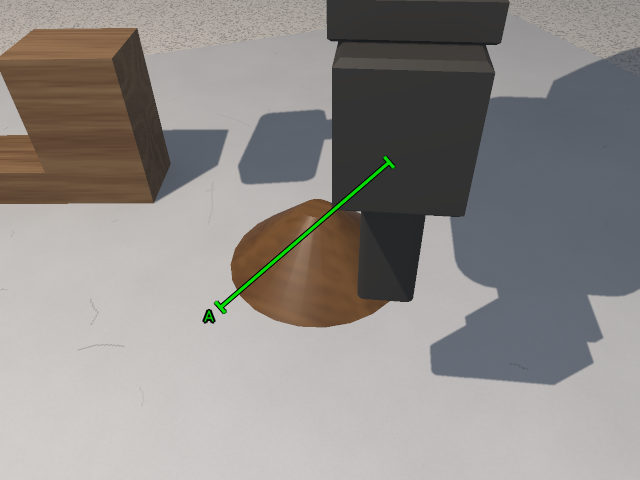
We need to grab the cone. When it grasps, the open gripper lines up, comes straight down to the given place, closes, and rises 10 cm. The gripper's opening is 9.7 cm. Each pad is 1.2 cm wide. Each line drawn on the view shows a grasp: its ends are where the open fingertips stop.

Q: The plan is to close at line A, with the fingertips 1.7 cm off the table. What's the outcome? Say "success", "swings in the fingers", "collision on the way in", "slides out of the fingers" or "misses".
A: slides out of the fingers
